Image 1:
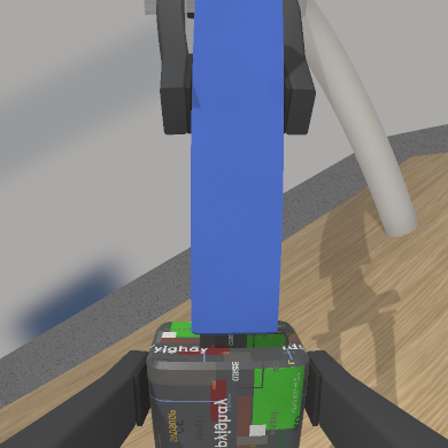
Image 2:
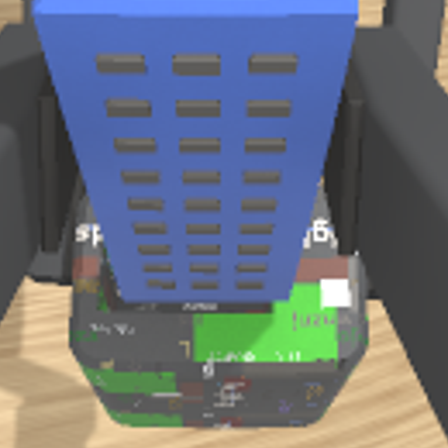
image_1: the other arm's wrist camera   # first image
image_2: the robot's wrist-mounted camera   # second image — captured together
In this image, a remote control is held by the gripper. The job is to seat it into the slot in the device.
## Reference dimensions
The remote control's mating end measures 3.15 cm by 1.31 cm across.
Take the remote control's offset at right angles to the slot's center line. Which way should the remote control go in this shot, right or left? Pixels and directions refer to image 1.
It should go right.
